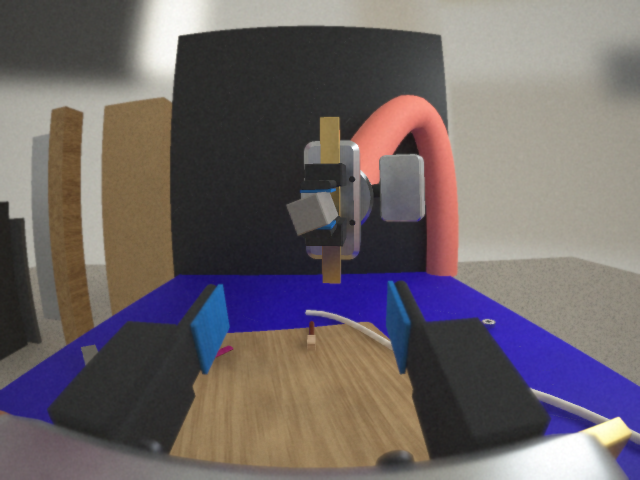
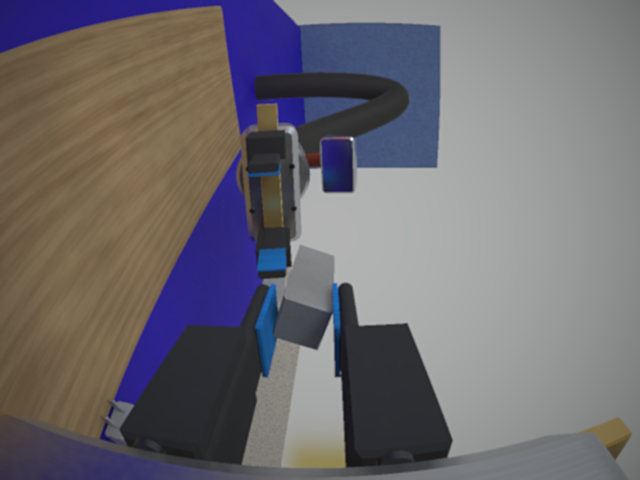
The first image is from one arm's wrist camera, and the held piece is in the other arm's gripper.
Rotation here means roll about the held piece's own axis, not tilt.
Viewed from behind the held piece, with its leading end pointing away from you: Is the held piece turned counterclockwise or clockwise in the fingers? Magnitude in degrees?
20° clockwise
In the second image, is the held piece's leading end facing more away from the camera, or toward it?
away
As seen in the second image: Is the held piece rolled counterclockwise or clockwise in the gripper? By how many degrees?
20° clockwise
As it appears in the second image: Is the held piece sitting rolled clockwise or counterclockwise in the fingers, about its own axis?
clockwise
